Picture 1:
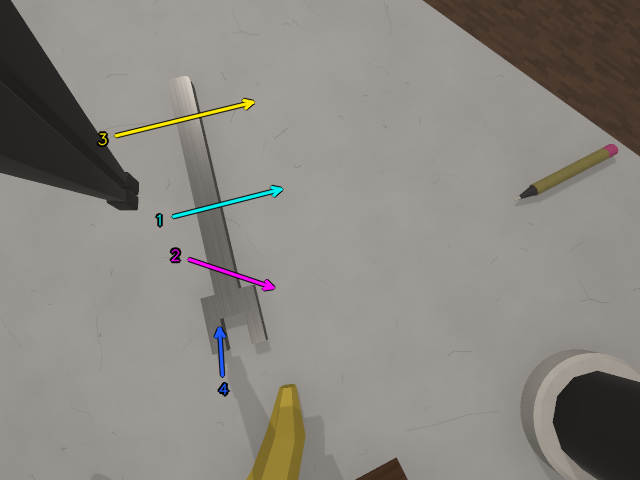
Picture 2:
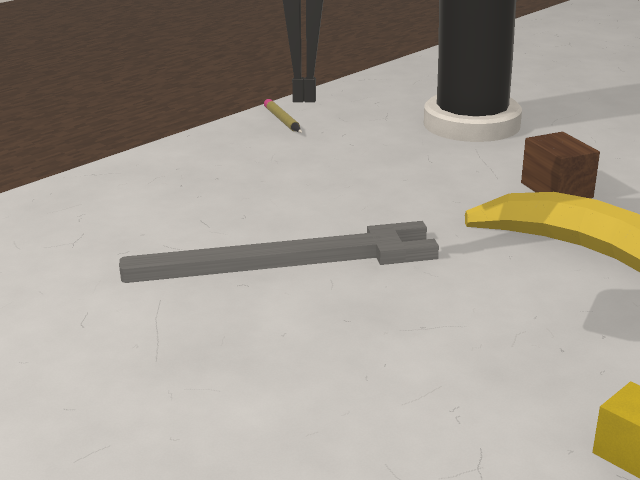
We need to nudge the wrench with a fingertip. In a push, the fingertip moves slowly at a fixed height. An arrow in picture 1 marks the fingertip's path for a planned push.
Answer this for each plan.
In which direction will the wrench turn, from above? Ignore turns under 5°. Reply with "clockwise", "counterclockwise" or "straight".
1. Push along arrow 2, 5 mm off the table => counterclockwise
